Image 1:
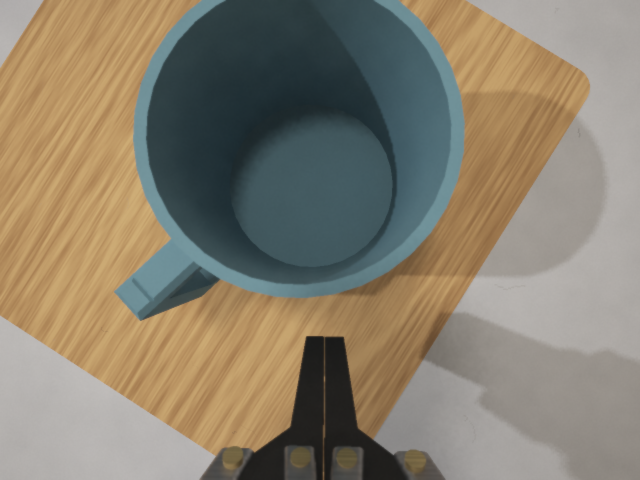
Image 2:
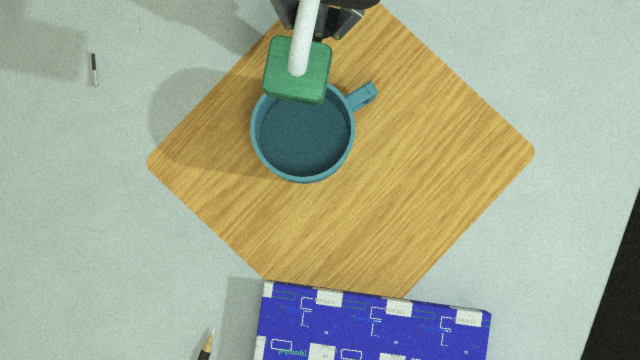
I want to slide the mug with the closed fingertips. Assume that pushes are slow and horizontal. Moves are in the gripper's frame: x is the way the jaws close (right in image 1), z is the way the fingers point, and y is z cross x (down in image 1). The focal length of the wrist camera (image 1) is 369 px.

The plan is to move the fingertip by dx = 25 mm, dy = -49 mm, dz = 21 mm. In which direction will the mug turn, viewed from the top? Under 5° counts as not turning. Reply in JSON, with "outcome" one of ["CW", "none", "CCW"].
{"outcome": "CCW"}

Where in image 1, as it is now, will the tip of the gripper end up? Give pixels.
(395, 214)

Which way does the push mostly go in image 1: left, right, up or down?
up

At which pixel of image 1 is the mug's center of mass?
(296, 181)

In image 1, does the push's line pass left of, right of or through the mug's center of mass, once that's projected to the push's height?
Right of it

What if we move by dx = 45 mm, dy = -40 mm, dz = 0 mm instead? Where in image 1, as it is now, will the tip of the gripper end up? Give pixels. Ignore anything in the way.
(467, 263)

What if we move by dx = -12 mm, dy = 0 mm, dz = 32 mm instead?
(298, 313)

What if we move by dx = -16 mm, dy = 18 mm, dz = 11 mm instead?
(284, 380)

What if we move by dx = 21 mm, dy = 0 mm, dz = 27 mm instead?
(374, 321)

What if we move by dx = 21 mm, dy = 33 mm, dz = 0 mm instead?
(377, 432)
